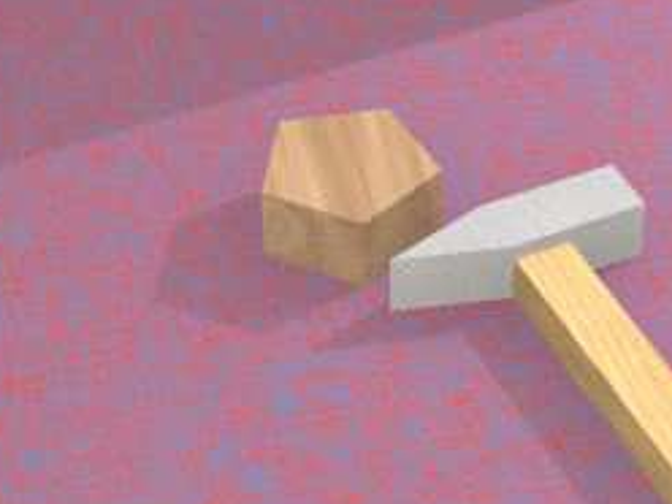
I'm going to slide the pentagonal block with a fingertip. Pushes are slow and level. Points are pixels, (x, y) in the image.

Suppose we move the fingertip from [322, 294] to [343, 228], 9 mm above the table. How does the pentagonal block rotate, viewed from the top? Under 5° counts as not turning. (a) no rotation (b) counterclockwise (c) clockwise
a
